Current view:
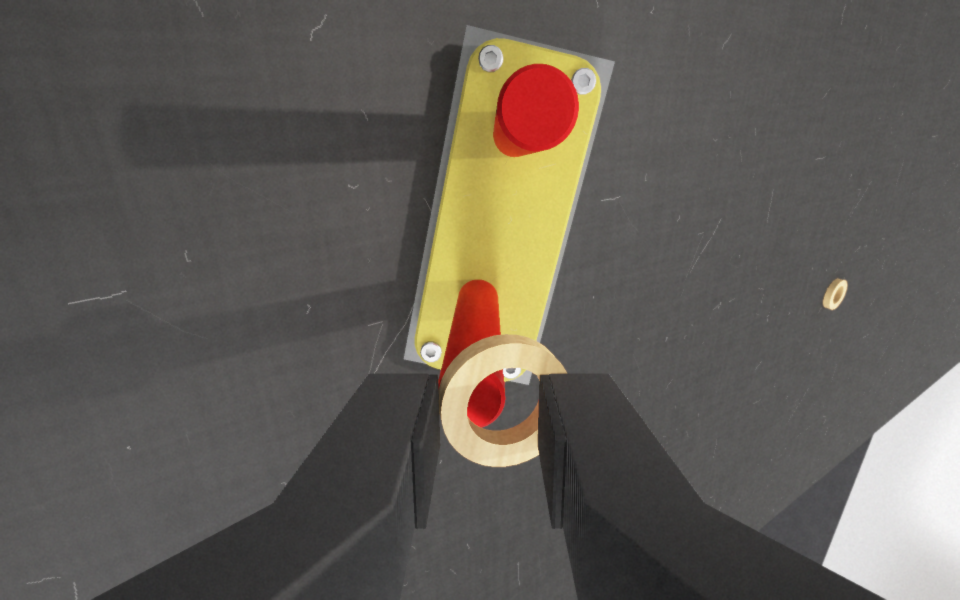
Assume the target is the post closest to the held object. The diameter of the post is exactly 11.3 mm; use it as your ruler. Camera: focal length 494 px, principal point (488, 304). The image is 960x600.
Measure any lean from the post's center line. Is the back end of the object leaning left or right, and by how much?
Right, 13°
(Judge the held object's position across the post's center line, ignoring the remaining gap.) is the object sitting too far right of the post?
yes
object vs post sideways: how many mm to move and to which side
4.9 mm, left
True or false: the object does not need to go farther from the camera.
False
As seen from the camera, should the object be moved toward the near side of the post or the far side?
far
